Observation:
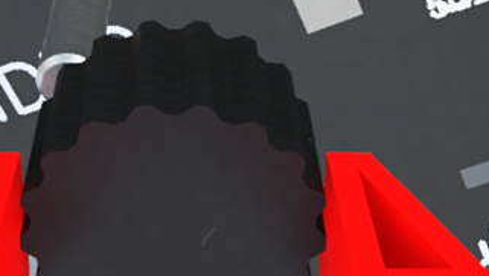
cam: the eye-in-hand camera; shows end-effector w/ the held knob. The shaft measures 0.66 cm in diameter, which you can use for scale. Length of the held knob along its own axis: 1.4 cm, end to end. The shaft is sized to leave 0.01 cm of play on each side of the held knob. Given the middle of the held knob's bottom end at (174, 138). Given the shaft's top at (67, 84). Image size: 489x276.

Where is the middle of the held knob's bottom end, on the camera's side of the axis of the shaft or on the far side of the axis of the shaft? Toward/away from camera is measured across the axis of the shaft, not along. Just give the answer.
Far side
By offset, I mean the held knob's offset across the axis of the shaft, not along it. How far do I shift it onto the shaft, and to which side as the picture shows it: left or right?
11.3 mm to the left
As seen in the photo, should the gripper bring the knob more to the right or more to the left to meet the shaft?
It should bring it more to the left.
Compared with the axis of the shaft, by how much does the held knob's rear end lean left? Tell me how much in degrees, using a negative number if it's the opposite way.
0
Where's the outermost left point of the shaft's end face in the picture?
(41, 82)
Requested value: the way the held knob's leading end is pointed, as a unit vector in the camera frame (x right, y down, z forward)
[0.00, -0.43, 0.90]
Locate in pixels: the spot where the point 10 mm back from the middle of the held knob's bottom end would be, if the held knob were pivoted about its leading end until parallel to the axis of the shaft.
(173, 204)
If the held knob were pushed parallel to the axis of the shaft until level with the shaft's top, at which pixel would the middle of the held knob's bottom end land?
(175, 115)
